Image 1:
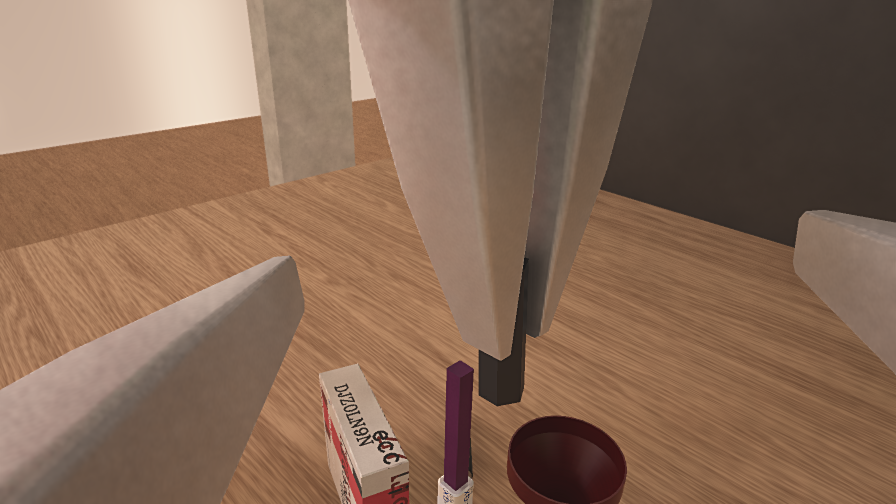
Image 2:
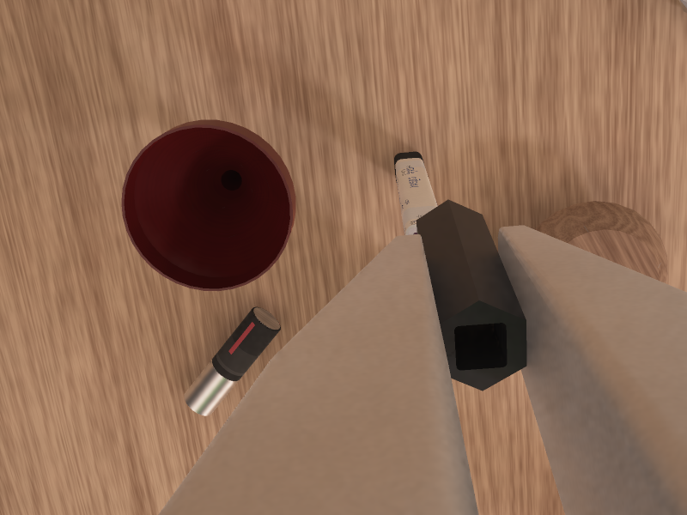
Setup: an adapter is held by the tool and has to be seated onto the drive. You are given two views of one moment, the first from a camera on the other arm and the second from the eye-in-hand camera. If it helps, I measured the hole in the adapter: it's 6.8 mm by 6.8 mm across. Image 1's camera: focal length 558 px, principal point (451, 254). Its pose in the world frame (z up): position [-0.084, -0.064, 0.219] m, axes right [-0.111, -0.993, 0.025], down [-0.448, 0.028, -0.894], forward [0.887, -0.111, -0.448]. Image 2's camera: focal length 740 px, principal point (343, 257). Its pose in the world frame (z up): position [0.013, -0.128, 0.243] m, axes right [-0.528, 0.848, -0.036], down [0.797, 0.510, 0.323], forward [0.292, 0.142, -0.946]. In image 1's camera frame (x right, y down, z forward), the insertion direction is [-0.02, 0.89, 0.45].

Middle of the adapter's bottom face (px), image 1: (501, 392)
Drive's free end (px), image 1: (460, 368)
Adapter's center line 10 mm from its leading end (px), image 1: (502, 363)
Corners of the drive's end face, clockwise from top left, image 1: (445, 368), (460, 360), (474, 369), (460, 378)
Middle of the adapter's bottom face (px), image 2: (449, 234)
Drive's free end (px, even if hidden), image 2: (444, 320)
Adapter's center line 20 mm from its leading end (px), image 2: (462, 280)
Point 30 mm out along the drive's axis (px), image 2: (462, 397)
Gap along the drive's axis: 3 mm
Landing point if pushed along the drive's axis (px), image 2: (448, 229)
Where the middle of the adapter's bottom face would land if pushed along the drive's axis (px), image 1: (500, 401)

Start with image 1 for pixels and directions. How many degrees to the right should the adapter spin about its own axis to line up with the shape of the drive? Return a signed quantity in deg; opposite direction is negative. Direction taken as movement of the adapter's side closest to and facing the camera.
0

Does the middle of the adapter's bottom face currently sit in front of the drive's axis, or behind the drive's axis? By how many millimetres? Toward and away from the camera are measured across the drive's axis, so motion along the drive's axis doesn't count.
14 mm in front

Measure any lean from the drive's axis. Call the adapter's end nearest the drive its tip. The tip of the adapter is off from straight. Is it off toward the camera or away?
toward

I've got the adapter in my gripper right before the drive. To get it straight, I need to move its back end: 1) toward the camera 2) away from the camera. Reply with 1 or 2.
1
